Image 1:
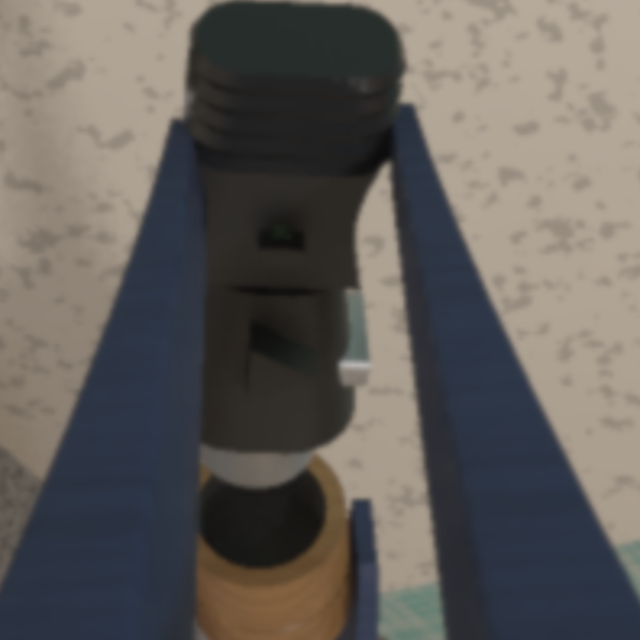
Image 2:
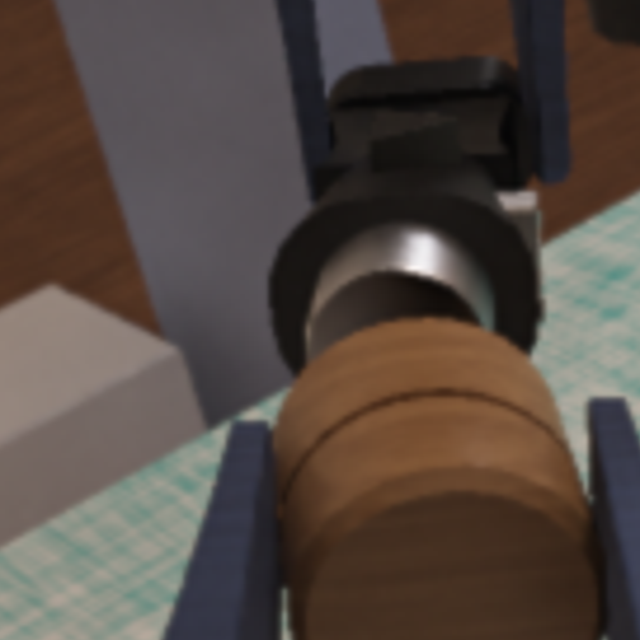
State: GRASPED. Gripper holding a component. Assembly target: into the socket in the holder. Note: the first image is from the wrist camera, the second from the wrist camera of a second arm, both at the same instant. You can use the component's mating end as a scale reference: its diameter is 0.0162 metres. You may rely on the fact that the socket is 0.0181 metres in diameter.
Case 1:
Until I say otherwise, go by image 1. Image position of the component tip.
(253, 438)
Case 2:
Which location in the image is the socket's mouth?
(261, 509)
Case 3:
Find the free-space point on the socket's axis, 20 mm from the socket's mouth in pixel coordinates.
(250, 425)
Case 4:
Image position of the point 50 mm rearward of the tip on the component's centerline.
(285, 150)
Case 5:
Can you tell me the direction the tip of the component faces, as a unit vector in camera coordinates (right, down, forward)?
[-0.06, 0.78, 0.62]
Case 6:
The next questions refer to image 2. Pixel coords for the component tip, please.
(397, 351)
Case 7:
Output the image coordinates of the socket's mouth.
(416, 448)
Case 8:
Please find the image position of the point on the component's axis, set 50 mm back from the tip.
(423, 162)
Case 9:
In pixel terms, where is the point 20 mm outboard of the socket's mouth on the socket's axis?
(392, 335)
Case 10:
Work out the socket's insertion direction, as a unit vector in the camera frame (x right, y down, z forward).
[0.07, 0.47, -0.88]
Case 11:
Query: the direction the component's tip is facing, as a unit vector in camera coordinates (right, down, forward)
[-0.08, 0.41, -0.91]
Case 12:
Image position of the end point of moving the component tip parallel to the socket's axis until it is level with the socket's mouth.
(418, 449)
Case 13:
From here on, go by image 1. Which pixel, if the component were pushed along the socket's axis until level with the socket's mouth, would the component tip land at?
(261, 508)
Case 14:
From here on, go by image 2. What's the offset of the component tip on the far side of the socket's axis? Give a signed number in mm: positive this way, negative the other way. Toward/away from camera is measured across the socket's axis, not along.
+0.1
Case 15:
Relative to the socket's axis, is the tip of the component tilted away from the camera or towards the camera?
Towards
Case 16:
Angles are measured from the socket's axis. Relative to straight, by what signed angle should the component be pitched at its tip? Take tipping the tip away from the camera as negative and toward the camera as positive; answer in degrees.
-6°
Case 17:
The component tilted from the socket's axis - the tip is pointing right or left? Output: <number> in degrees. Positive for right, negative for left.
-8
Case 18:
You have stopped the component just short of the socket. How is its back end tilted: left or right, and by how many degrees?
Right, 8°
